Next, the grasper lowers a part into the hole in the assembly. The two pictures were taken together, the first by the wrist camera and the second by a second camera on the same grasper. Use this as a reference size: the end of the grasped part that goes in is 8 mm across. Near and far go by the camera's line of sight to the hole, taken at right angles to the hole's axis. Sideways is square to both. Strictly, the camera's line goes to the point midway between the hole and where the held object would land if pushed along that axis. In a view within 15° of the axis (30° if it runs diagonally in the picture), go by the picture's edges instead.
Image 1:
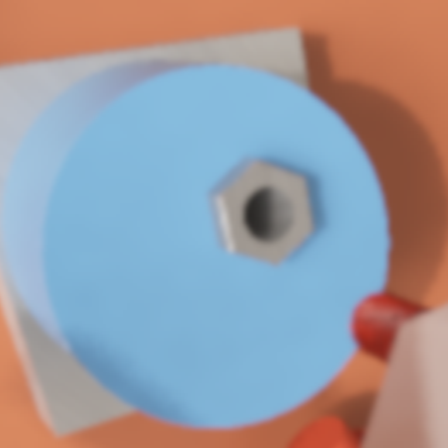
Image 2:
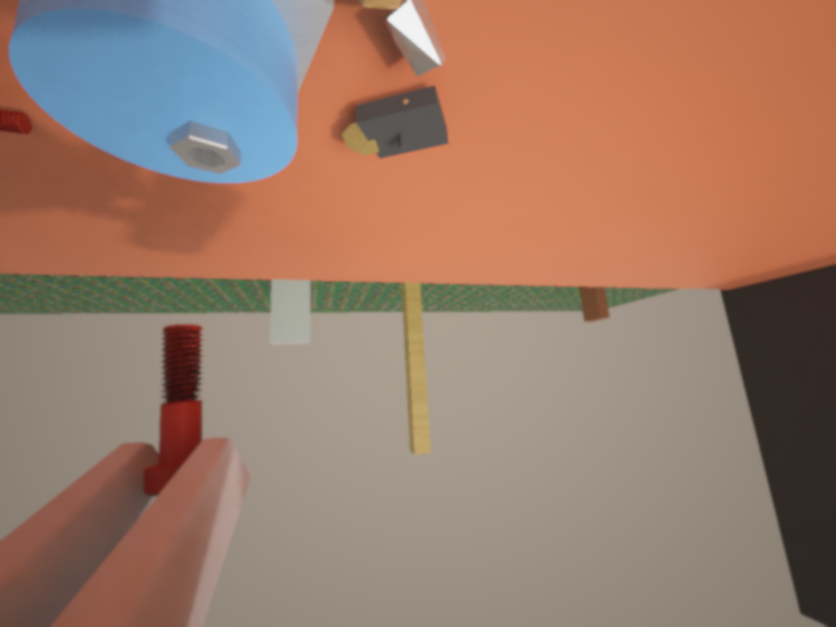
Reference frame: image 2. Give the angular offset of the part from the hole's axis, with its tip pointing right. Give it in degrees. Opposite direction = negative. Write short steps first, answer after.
Tip at (183, 327)
30 mm back along its center line: (181, 465)
If it were straight, that would be at (171, 465)
The difference has a component of 9.5 px right
At about 5.8 px/mm, that's 9.5 / 5.8 = 1.6 mm
Its rear end leans asin(1.6 / 30) = 3° that way, so its tip points left
Answer: -3
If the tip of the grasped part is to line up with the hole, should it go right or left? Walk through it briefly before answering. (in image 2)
Tip at (183, 327), hole at (206, 157)
Gap along the axis ≈ 51.4 mm
Pushed straight in, it lands at (198, 133)
Its miss has a component of 9.6 px left
Scale that way ≈ 4.43 px/mm
Offset = 9.6 / 4.43 = 2.2 mm
Answer: Right
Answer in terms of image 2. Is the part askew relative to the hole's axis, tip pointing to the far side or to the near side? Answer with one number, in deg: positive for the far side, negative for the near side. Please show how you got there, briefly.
Tip at (183, 327)
30 mm back along its center line: (181, 465)
If it were straight, that would be at (171, 465)
The difference has a component of 1.0 px to the near side
At about 0.73 px/mm, that's 1.0 / 0.73 = 1.4 mm
Its rear end leans asin(1.4 / 30) = 3° that way, so its tip points to the far side
Answer: 3
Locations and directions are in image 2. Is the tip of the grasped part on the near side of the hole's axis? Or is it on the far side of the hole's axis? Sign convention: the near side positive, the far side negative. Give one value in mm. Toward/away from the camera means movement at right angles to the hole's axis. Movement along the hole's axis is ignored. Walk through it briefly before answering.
Image 2: tip at (183, 327), hole at (206, 157)
Image 1: tip at (378, 323), hole at (268, 214)
Let g be the gap along the axis, d the offset away from image 2's camera, and s the offset to the right in image 2
s ≈ -2.2 mm
In image 2 it looks 38.2 mm out along the axis: 0.85 g + 0.52 d + 0.01 s = 38.2
In image 1 it looks 7.5 mm across the axis (down is positive): -0.54 d - 0.84 s = 7.5
Solving: g = 51.4 mm, d = -10.5 mm
Answer: 10.5
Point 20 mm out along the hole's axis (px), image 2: (201, 221)
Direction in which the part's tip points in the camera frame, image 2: [-0.14, -0.97, 0.22]
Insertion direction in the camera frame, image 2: [-0.07, -0.98, 0.21]
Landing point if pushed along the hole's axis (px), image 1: (211, 244)
